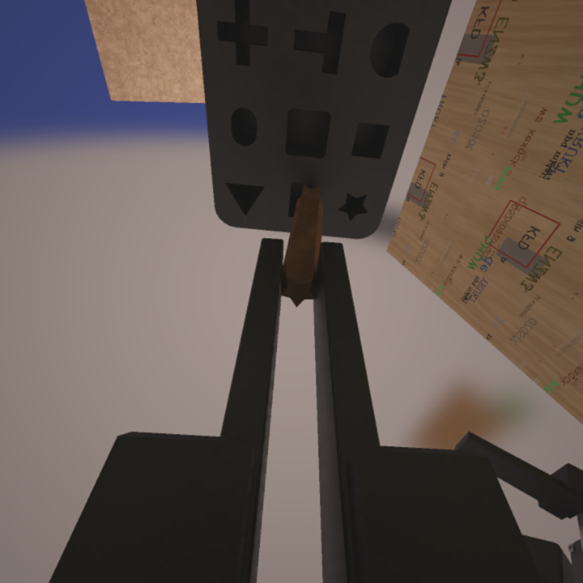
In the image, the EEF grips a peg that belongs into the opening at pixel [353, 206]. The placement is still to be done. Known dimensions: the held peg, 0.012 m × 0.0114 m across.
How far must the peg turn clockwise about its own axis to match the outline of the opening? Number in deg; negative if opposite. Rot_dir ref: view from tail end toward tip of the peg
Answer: 2
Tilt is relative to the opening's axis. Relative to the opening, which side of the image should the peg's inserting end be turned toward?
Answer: Left
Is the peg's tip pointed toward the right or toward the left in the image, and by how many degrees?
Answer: Toward the right, 4°
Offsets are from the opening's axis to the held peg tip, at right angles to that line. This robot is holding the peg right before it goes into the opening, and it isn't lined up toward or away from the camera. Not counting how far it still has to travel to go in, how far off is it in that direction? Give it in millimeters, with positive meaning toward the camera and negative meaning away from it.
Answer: +11 mm
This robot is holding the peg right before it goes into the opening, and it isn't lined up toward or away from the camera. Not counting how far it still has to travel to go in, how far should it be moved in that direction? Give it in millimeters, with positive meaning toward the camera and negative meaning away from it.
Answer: -11 mm
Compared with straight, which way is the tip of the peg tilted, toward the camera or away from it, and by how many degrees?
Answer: Away from the camera, 2°
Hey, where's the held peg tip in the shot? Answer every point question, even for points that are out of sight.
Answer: (310, 196)
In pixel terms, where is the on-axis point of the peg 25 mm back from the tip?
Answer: (307, 221)
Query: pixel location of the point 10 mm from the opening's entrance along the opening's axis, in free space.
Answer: (356, 216)
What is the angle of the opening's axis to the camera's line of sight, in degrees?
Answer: 27
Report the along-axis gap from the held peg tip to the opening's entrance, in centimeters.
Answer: 0.4
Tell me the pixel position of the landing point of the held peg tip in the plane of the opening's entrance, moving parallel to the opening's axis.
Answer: (310, 193)
